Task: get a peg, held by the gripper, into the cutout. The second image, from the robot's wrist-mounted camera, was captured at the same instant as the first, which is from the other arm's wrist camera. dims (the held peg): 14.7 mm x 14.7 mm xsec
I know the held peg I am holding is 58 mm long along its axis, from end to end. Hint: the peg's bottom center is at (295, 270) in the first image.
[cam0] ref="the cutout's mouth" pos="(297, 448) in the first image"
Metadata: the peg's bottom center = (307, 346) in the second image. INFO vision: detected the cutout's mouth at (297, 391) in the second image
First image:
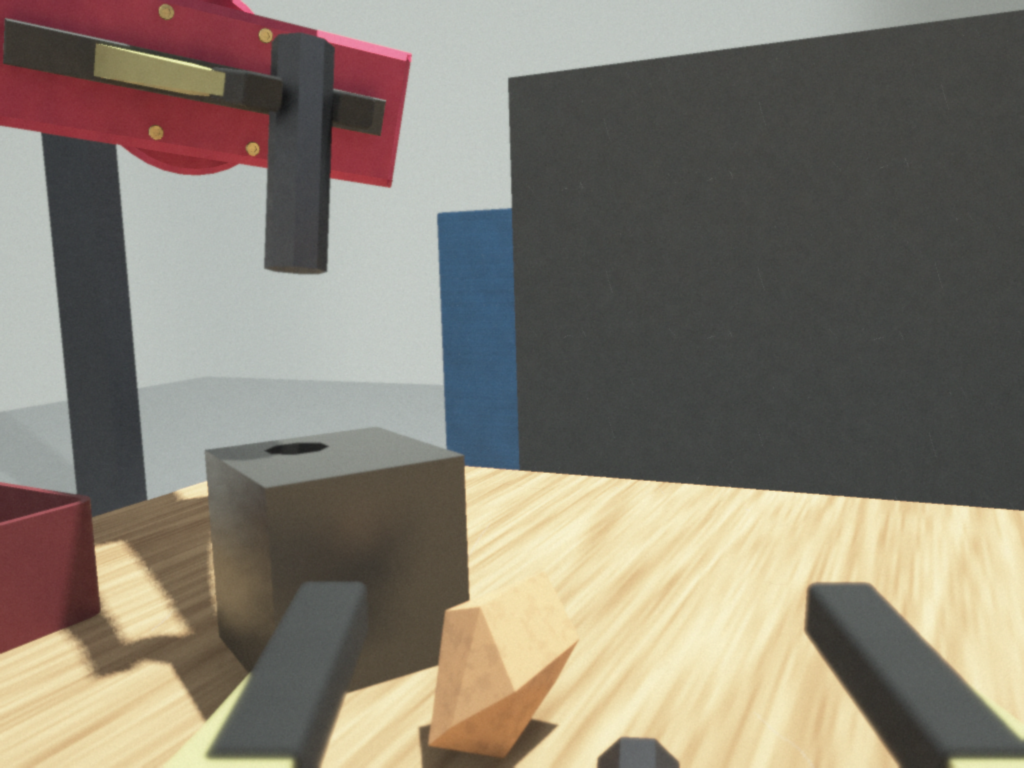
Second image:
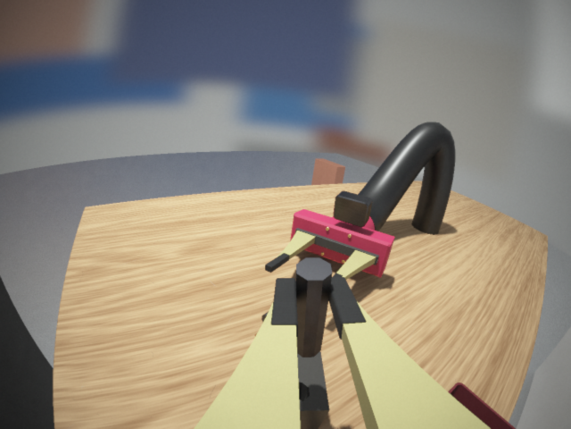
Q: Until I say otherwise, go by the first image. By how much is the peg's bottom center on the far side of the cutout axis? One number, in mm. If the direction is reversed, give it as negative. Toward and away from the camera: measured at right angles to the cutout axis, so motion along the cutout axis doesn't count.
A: -3.4
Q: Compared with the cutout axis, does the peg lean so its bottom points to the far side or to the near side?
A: near side
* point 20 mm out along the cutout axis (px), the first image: (292, 373)
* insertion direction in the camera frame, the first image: [0.03, 0.99, 0.13]
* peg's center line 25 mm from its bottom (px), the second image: (309, 319)
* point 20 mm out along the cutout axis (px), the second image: (302, 377)
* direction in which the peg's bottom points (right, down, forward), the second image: [0.00, 0.88, 0.48]
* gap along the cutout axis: 46.9 mm
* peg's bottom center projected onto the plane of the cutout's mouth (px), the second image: (295, 386)
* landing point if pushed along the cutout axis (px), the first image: (307, 450)
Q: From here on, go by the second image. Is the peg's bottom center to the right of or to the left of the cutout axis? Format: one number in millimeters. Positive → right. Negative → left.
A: -2.4
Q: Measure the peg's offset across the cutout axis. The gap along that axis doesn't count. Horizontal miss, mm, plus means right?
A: -2.4 mm
